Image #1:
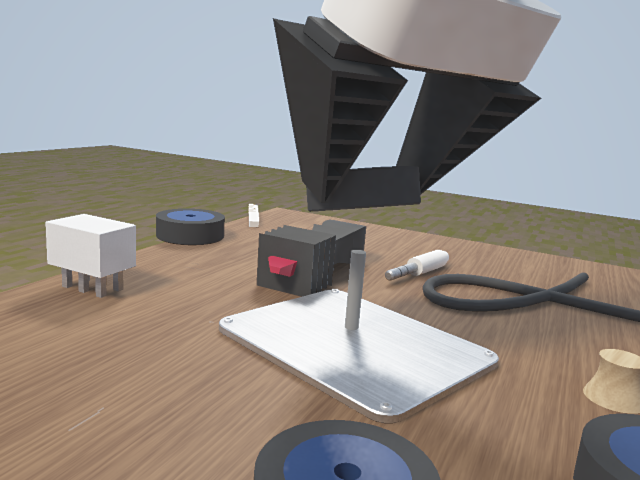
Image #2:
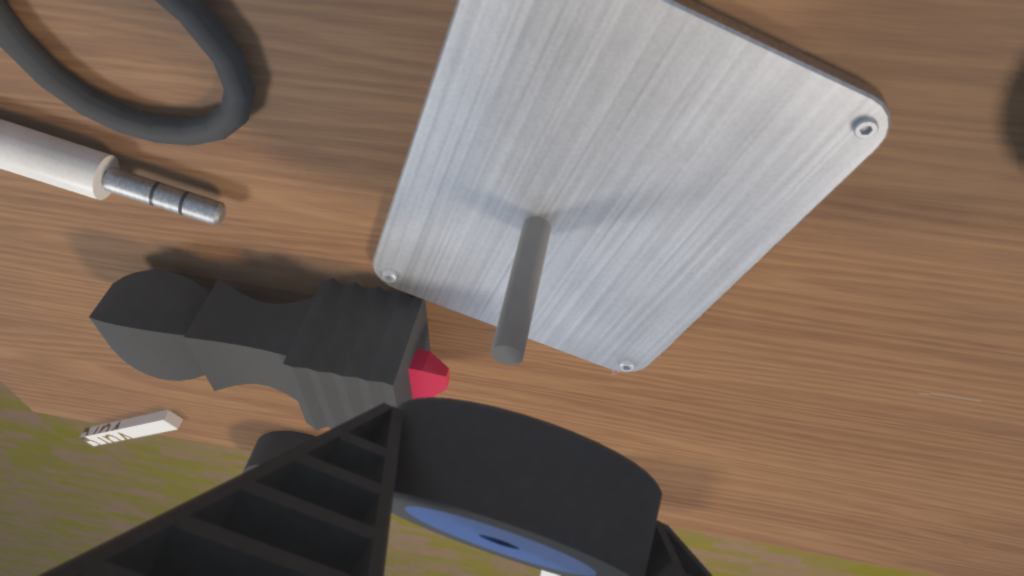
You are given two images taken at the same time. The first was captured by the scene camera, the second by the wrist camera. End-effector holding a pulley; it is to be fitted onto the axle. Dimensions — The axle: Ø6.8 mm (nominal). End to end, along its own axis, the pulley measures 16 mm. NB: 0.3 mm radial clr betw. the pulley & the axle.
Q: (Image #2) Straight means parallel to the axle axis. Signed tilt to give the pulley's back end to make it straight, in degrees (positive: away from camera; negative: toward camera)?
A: -13°

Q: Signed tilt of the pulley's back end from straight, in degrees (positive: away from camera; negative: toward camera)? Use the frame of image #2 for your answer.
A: +13°

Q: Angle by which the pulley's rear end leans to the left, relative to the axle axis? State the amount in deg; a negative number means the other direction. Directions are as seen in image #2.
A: 6

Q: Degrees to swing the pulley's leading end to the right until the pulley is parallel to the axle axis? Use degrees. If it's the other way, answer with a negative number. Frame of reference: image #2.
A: -6

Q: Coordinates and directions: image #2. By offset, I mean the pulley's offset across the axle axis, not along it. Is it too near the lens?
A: Yes

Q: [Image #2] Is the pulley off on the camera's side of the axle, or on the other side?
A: the camera's side

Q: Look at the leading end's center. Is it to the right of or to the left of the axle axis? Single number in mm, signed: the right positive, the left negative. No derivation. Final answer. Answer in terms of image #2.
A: 7

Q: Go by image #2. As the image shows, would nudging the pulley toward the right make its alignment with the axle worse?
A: Yes
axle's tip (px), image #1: [358, 251]
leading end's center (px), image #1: [364, 208]
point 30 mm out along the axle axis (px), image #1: [364, 186]
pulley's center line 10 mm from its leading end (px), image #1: [362, 184]
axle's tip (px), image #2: [506, 355]
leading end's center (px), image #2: [526, 453]
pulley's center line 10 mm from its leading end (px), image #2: [509, 508]
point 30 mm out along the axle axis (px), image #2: [474, 495]
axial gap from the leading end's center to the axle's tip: 22 mm
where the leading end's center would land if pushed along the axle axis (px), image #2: [545, 352]
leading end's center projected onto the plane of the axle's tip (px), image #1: [359, 257]

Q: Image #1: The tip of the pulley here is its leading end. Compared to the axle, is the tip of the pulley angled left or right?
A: Right.
